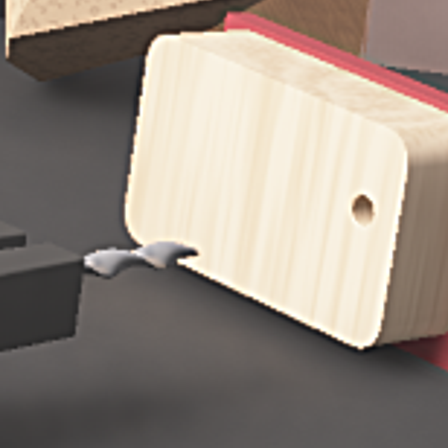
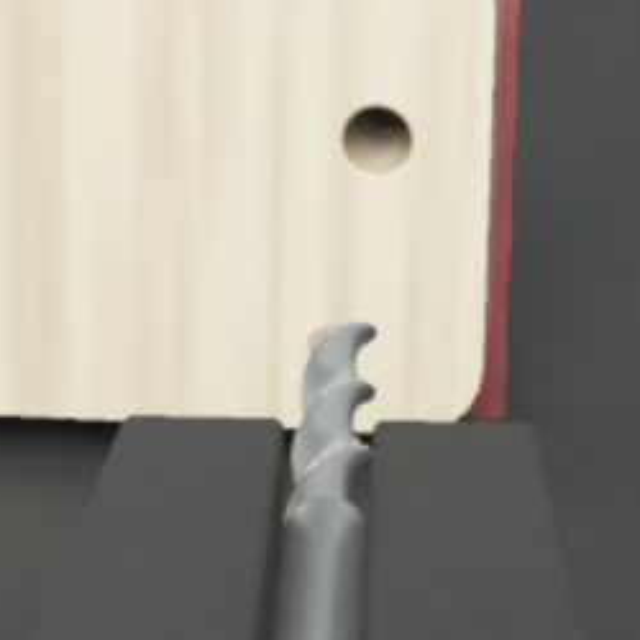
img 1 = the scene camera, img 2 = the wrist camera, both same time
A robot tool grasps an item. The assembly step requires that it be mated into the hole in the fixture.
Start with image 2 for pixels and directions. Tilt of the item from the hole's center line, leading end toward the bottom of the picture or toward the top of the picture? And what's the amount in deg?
up, 0.1°
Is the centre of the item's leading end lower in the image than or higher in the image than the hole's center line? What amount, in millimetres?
lower, 3 mm
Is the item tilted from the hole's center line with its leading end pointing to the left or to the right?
left
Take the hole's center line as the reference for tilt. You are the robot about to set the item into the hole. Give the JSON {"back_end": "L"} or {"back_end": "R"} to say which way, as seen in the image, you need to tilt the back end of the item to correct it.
{"back_end": "L"}
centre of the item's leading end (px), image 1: [189, 251]
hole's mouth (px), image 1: [362, 210]
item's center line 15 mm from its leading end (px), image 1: [117, 262]
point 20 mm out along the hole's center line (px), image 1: [270, 221]
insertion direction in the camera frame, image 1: [0.64, -0.09, 0.77]
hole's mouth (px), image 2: [377, 141]
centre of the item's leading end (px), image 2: [342, 337]
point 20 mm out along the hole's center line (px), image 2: [353, 214]
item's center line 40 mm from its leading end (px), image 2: [322, 591]
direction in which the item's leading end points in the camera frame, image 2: [-0.03, -0.32, 0.95]
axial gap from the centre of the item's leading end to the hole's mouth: 37 mm
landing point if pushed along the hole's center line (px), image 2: [387, 182]
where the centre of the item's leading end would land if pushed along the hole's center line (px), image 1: [362, 229]
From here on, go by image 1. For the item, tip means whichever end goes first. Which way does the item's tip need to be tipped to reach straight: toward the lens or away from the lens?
Toward the lens, by 3.3°.
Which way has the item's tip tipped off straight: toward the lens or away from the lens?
Away from the lens, by 3.3°.
